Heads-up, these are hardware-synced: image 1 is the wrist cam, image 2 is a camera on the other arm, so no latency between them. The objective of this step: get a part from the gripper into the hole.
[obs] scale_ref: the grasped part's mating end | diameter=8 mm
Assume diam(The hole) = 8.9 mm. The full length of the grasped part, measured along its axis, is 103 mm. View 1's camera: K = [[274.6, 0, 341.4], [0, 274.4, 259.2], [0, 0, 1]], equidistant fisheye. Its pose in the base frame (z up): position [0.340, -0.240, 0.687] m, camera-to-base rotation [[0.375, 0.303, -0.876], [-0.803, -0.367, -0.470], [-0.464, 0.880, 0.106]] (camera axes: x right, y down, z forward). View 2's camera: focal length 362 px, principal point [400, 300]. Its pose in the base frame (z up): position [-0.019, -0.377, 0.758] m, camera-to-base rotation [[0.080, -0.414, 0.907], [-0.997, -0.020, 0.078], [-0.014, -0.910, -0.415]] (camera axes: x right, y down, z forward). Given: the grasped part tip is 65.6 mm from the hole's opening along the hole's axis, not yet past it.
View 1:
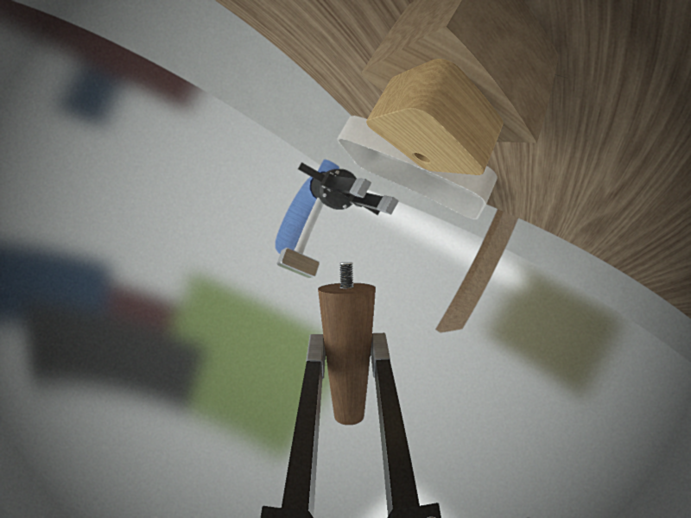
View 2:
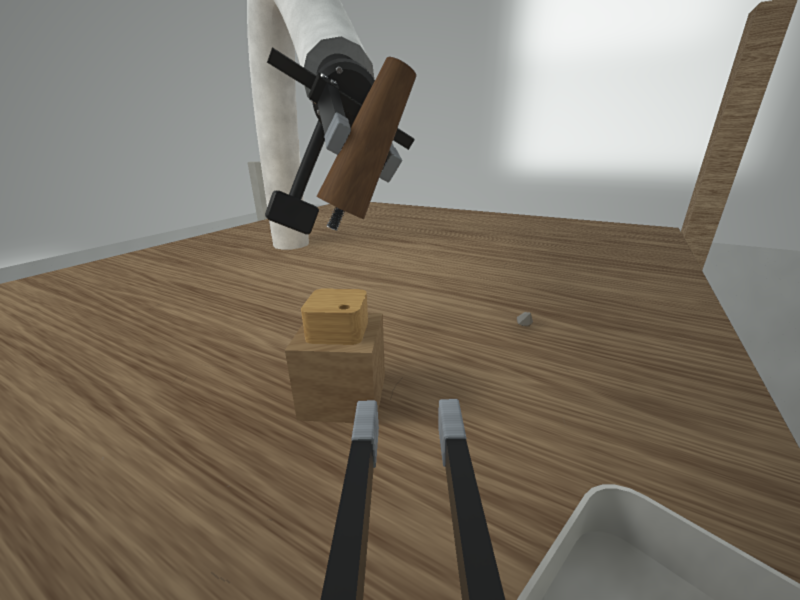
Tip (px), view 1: [346, 262]
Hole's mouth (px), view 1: [421, 158]
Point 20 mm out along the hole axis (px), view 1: [404, 192]
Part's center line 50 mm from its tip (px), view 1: [348, 346]
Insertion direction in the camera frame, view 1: [0.46, -0.88, -0.11]
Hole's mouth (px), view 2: [344, 306]
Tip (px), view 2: [331, 228]
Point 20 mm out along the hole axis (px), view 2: [342, 282]
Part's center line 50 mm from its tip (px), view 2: [363, 154]
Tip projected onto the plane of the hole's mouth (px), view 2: [340, 319]
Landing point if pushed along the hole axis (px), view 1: [400, 160]

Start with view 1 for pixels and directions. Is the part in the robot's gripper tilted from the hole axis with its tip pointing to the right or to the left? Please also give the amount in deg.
Left, 29 deg

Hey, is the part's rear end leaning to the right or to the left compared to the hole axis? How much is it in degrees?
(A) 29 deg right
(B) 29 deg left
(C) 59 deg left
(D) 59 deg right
A

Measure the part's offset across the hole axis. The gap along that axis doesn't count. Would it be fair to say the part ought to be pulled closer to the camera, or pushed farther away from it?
pulled

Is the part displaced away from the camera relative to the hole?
Yes
